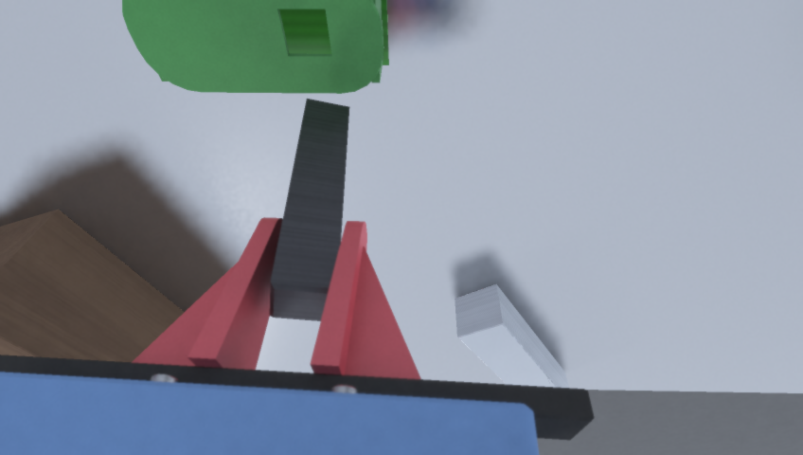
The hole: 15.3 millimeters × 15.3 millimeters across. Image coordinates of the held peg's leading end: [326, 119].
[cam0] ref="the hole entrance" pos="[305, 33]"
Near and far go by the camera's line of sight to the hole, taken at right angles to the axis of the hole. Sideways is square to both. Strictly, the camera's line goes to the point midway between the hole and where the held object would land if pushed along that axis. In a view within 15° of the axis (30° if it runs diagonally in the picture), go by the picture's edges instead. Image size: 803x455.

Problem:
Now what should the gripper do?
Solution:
Tilt the held peg's tail end 4.2° to the left and 2.3° away from the viewer, pivoting on its tip. Roll it 15.2° anticlockwise, as seen from its tail end. Move the held peg 0.015 m to the left and 0.022 m toward the viewer. Then guide it straight in.
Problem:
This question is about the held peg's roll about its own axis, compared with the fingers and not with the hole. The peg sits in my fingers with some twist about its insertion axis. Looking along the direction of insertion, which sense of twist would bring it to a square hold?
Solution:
Counterclockwise
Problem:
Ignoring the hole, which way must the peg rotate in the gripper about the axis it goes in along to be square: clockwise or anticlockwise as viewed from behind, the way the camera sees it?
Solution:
anticlockwise
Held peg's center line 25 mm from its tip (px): [320, 162]
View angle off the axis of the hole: 26.9°
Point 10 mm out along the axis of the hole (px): [299, 47]
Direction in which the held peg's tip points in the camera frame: [-0.05, -0.75, 0.66]
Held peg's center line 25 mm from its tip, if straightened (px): [314, 162]
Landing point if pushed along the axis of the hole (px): [329, 105]
